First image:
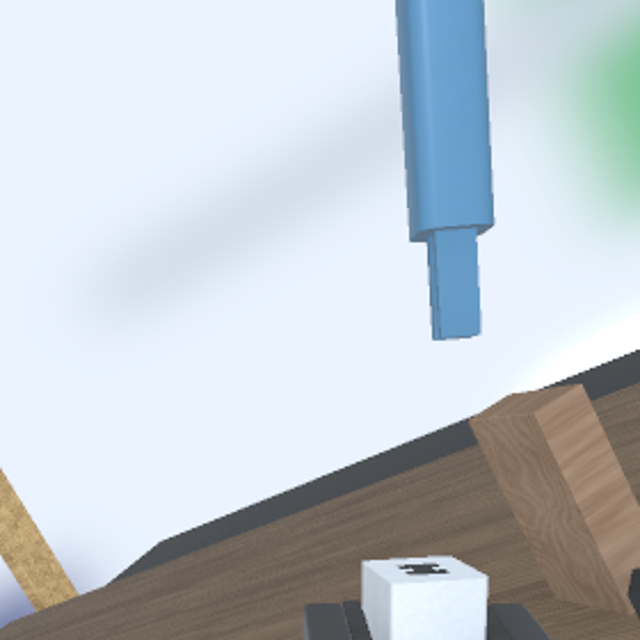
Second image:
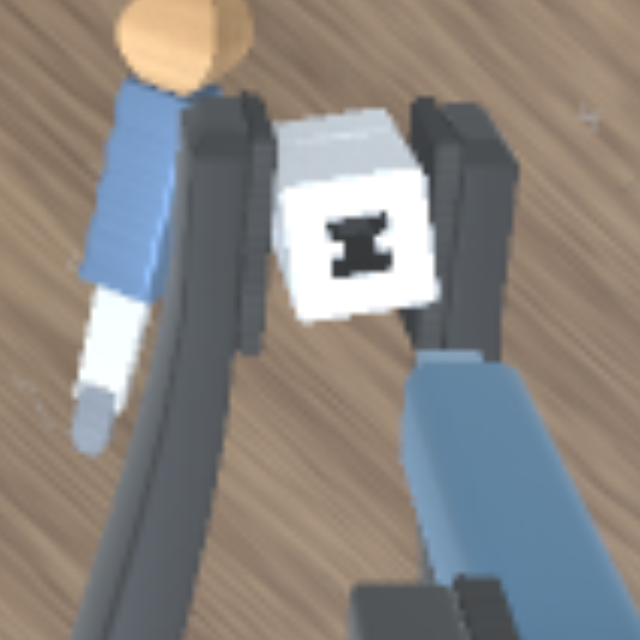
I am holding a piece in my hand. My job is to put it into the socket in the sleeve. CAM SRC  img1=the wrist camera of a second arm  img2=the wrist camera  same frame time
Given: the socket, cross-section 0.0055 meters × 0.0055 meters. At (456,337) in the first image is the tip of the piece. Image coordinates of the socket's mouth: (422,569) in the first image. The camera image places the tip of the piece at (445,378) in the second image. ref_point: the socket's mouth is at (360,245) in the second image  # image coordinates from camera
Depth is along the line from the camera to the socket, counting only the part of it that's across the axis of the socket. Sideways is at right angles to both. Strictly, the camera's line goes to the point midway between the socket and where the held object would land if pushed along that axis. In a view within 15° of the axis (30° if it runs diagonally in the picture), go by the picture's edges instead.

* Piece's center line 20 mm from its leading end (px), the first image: (447,164)
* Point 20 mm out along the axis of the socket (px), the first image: (426,412)
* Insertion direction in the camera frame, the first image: [0.01, 0.98, 0.21]
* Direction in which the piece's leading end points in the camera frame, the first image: [0.09, 0.99, 0.14]
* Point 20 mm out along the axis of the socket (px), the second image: (393,316)
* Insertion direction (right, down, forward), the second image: [-0.04, -0.34, 0.94]
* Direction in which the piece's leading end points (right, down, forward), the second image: [0.03, -0.26, 0.96]
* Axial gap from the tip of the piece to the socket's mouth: 29.1 mm
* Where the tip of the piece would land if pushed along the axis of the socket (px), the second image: (391,267)
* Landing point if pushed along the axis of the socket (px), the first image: (449,572)
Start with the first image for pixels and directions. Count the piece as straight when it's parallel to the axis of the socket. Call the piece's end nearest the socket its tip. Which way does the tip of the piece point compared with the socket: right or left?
Right
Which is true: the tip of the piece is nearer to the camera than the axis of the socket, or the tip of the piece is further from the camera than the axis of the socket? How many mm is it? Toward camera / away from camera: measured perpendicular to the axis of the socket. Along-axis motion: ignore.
Nearer, 1.4 mm
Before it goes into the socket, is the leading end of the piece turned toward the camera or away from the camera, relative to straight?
toward
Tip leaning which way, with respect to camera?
Toward the camera.
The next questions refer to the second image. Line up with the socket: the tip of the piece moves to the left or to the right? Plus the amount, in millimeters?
Left, 1.7 mm
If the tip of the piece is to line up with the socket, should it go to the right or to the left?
Left
